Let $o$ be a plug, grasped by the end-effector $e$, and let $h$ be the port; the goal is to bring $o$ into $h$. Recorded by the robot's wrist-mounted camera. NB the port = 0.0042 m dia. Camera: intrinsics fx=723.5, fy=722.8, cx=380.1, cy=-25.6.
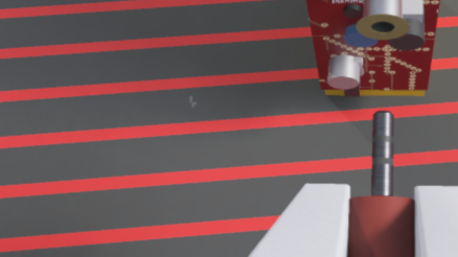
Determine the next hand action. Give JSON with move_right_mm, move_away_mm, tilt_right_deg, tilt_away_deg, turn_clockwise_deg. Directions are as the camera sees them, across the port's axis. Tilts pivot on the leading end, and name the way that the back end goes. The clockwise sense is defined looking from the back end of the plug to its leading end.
{"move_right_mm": -0.2, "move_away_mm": 1.2, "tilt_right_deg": 1, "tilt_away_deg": -9, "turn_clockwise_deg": 0}

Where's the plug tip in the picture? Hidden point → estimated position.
(383, 111)

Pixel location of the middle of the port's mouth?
(382, 27)

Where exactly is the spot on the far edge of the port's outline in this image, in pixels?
(382, 32)

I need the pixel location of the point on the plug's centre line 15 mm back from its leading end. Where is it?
(381, 206)

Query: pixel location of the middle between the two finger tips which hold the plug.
(381, 202)

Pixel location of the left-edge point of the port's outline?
(371, 26)

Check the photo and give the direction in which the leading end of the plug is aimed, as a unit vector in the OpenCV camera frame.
[0.02, -0.92, 0.40]

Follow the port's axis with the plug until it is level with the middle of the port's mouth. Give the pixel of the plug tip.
(383, 23)
